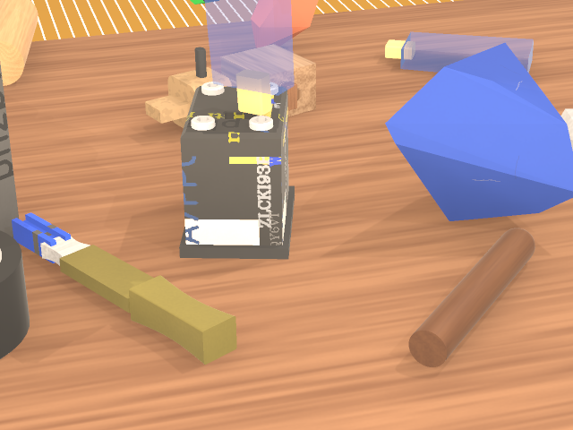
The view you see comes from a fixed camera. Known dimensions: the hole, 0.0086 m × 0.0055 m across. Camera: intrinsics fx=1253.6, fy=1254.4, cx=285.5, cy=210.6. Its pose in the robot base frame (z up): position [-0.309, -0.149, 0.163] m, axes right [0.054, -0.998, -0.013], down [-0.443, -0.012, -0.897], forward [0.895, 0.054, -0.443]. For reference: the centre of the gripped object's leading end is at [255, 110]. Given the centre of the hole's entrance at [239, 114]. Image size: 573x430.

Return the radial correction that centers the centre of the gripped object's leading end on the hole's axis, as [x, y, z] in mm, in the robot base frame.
[0.2, 4.3, 0.0]

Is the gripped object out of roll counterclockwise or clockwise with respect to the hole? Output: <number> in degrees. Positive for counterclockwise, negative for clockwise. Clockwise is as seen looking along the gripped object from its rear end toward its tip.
-30

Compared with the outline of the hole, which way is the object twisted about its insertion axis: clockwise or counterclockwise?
It's twisted clockwise.
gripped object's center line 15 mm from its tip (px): [251, 57]

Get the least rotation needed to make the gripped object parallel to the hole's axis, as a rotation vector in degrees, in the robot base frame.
[2, 0, 0]

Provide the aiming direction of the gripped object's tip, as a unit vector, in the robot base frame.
[0.00, -0.04, -1.00]
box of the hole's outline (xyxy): [222, 111, 256, 118]

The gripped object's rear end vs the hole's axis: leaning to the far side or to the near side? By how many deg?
0 degrees

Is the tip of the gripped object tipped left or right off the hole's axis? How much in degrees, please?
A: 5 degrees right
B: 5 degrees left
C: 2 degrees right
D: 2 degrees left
C

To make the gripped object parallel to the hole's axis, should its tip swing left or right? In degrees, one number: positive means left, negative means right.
2
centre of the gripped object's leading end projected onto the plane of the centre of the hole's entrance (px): [255, 115]

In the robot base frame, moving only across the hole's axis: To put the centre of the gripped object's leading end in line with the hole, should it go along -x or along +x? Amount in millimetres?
0.2 mm +x
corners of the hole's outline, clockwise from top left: [224, 111], [256, 111], [254, 118], [222, 118]
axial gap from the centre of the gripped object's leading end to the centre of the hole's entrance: 1.4 mm
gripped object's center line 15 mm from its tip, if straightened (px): [253, 57]
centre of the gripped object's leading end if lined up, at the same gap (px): [239, 110]

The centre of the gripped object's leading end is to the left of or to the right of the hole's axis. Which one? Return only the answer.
right

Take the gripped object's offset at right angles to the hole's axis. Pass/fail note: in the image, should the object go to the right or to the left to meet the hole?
To the left

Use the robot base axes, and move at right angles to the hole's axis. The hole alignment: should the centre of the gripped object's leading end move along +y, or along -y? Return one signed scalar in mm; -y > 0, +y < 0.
-4.3

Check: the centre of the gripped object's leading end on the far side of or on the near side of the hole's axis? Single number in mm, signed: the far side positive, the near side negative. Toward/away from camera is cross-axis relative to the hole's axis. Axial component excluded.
-0.6
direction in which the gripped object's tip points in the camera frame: [0.05, 0.90, 0.44]
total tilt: 2 degrees
